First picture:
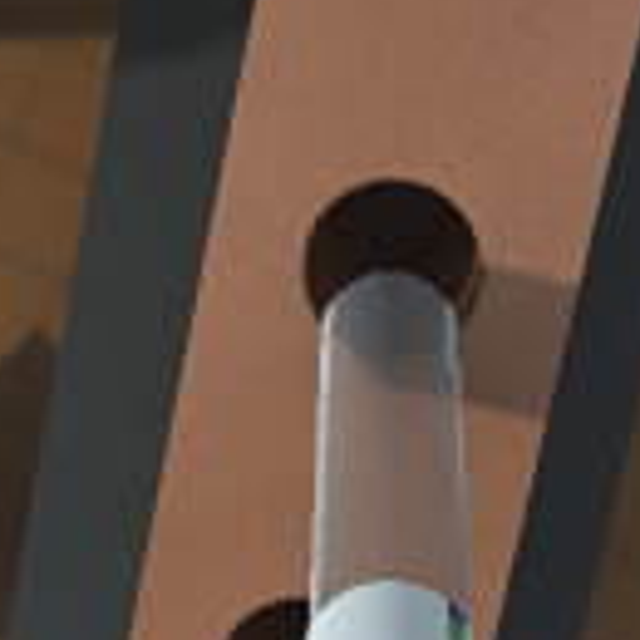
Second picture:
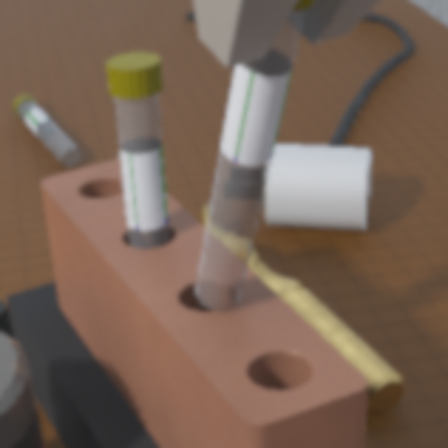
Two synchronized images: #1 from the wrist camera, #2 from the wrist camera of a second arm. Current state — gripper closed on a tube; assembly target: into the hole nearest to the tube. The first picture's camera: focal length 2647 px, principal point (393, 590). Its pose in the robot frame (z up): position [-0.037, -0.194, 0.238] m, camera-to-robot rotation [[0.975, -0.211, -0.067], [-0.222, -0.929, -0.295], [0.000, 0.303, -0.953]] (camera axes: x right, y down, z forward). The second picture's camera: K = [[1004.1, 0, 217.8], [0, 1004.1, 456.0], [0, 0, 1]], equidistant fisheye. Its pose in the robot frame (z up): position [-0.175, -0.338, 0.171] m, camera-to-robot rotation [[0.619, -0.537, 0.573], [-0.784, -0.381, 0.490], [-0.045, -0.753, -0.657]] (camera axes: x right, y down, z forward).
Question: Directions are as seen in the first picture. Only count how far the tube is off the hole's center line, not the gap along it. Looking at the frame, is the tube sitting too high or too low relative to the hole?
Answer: Too low

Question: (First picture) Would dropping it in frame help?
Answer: No

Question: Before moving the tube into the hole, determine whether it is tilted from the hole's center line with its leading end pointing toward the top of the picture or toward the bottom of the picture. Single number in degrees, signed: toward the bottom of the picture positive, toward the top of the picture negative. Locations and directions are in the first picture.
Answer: -17

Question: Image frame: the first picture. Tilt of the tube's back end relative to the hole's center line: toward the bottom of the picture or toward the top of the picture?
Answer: Down
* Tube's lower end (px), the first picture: (389, 326)
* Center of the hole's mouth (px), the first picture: (393, 269)
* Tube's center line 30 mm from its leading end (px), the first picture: (390, 581)
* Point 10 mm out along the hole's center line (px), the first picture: (393, 299)
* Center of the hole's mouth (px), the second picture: (207, 294)
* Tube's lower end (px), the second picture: (217, 296)
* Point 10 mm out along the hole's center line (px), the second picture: (205, 251)
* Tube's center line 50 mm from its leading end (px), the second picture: (260, 86)
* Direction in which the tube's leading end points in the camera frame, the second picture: [-0.14, 0.58, 0.80]
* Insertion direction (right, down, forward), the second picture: [0.04, 0.75, 0.66]
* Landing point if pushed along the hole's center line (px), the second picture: (217, 302)
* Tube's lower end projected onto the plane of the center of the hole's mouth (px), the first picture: (389, 322)
